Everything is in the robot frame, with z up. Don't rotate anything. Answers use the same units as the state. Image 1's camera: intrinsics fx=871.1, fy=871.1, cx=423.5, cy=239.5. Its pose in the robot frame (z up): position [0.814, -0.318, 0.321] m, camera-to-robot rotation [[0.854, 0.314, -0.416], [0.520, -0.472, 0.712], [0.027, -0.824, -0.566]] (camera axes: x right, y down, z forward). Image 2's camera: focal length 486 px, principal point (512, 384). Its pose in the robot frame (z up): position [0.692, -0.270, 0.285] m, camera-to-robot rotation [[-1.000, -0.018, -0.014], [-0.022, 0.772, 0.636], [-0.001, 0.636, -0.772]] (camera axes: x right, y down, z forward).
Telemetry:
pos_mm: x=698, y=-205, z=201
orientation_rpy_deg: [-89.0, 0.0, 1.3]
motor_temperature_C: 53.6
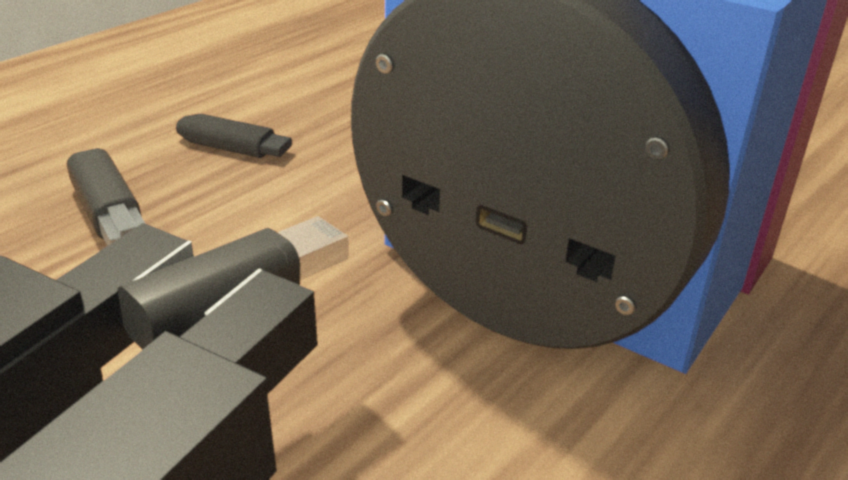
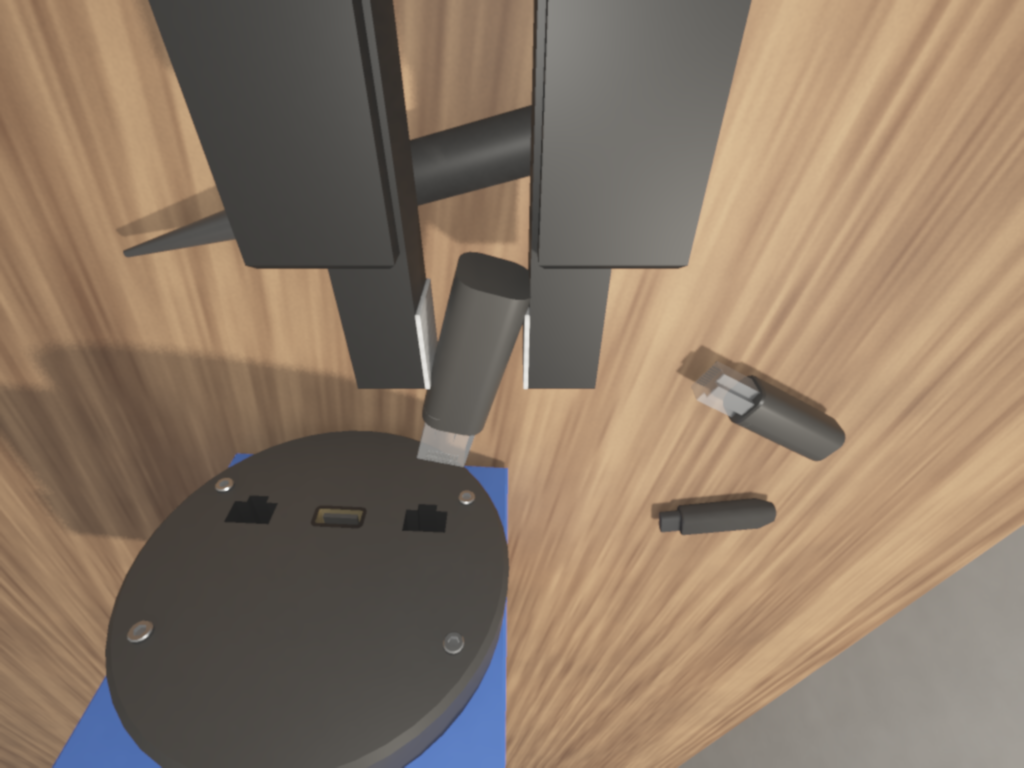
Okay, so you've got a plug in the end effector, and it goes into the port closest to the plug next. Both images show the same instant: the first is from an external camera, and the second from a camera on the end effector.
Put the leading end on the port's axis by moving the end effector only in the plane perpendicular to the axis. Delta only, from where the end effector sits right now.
x=5, y=0, z=0

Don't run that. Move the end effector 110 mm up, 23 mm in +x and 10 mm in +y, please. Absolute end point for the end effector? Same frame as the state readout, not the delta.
x=721, y=-195, z=311
